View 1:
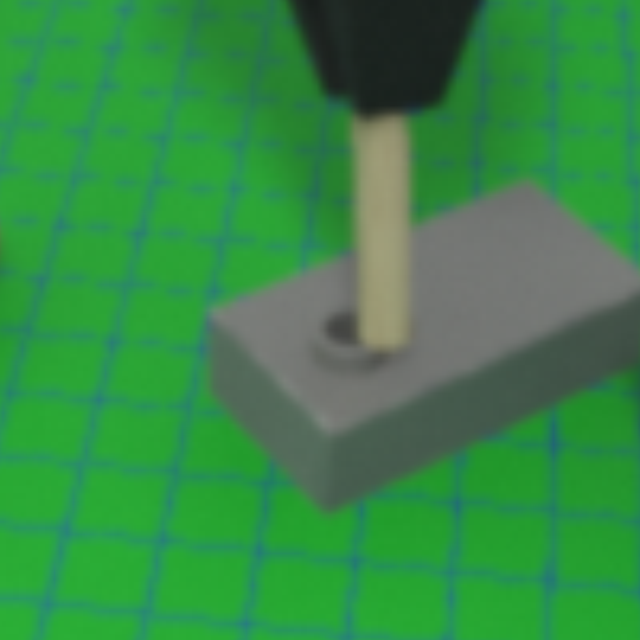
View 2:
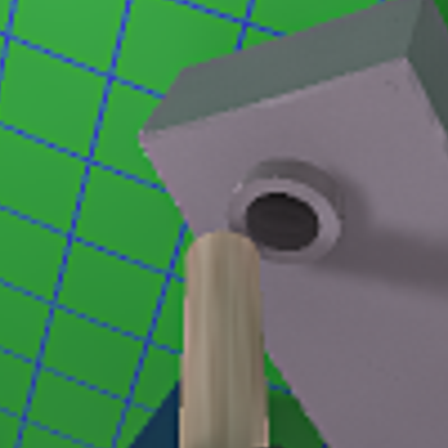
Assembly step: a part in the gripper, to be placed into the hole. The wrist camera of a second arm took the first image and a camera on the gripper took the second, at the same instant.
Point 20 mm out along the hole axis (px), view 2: (236, 325)
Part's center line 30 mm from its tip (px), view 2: (223, 425)
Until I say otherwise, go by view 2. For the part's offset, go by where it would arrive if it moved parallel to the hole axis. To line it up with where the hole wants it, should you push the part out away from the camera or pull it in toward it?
Pull in
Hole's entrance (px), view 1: (350, 329)
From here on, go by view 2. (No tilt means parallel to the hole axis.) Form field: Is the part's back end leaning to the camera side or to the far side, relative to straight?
The back end leans 7.0° to the camera side.
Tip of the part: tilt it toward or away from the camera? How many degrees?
Toward, 7.0°
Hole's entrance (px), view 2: (282, 222)
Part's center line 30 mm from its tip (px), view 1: (381, 165)
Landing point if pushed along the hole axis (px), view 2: (230, 243)
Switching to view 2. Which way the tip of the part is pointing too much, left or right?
It points too much to the left.
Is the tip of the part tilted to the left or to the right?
The tip is tilted to the left.
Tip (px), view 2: (222, 258)
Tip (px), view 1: (385, 337)
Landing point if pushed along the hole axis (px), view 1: (383, 352)
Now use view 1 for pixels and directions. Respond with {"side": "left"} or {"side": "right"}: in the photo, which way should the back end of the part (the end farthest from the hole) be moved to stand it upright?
{"side": "right"}
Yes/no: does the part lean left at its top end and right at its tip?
yes
